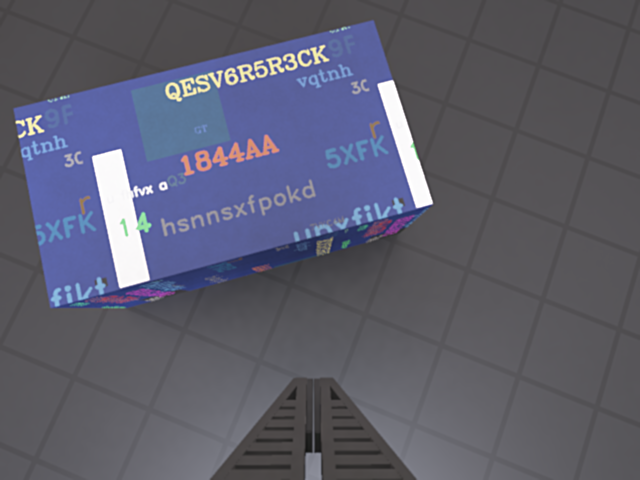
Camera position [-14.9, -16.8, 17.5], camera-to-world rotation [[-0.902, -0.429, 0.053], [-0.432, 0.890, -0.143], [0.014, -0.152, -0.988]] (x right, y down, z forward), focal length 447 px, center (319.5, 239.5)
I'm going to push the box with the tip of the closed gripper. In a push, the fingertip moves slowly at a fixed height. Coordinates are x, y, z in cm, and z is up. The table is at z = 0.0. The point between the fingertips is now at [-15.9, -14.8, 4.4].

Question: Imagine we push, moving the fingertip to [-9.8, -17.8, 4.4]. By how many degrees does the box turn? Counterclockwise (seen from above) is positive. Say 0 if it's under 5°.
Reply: -22

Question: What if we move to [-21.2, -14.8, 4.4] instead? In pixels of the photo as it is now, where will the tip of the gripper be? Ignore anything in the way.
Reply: [488, 475]

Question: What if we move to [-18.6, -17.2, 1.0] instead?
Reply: [410, 343]
